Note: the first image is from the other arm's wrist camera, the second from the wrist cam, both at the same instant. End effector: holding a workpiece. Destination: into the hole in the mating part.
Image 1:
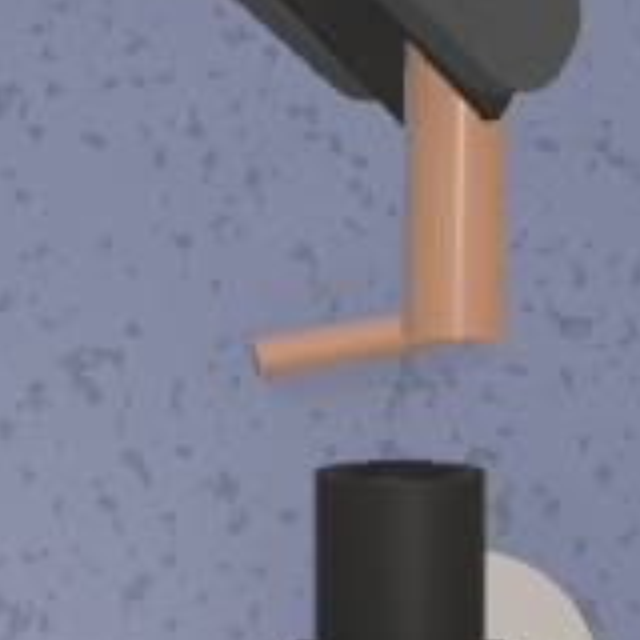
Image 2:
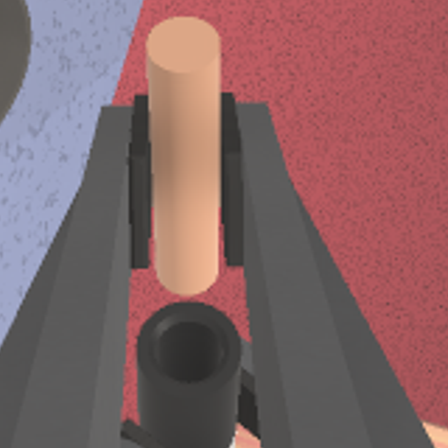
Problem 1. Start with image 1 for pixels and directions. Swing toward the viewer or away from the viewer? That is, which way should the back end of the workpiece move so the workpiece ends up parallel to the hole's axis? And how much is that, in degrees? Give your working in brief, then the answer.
If it were straight, the workpiece would be seen about 86° from end-on
It's seen about 88° from end-on
Its back end leans 88 - 86 = 2° away from the viewer, so its tip points toward the viewer
Final answer: 2° toward
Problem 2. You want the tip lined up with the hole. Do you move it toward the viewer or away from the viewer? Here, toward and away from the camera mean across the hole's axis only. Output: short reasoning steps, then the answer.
Image 1: tip at (450, 336), hole at (400, 471)
Image 2: tip at (187, 268), hole at (188, 348)
Let g be the gap along the axis, d the offset away from image 1's camera, and s the offset to the right in image 1
s ≈ 3.4 mm
In image 1 it looks 9.2 mm out along the axis: 0.99 g + 0.14 d = 9.2
In image 2 it looks -0.3 mm across the axis (right is positive): -0.77 d + 0.64 s = -0.3
Solving: g = 8.8 mm, d = 3.2 mm
Final answer: Toward
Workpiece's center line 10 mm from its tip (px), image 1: (452, 189)
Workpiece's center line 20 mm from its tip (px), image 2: (185, 155)
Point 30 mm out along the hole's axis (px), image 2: (191, 195)
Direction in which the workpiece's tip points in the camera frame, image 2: [0.01, 0.71, 0.70]
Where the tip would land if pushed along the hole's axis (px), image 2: (186, 309)
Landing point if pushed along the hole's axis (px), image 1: (449, 465)
